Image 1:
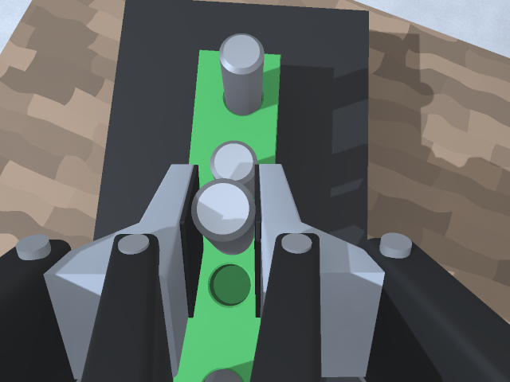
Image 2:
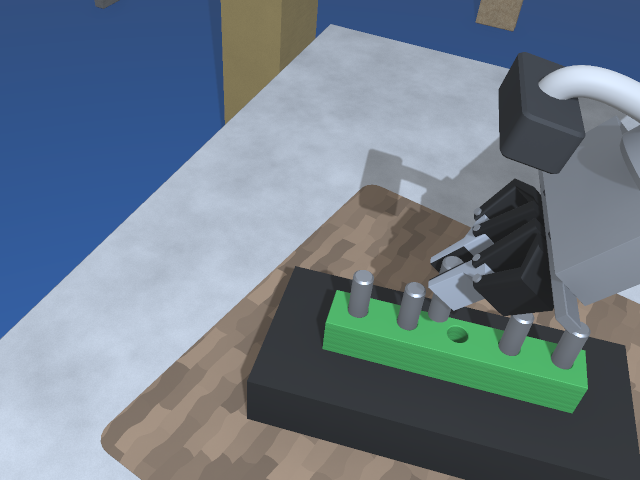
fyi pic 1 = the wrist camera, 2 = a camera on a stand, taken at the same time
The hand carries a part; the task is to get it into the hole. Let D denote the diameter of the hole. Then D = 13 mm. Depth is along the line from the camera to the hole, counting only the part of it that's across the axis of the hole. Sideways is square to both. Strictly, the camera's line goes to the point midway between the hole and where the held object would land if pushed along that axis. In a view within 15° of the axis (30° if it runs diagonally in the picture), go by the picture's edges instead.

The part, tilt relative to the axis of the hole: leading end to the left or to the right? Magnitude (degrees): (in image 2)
0°

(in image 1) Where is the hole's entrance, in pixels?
(230, 284)

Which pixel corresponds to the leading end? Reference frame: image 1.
(232, 234)

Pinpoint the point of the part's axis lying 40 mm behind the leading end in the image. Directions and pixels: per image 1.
(224, 213)

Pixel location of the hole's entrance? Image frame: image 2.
(457, 334)

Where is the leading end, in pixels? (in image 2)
(437, 315)

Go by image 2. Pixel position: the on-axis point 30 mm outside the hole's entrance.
(469, 301)

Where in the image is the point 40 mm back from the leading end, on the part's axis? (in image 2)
(451, 269)

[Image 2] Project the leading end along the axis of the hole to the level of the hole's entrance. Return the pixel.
(434, 327)

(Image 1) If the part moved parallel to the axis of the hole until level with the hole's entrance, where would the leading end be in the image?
(233, 237)
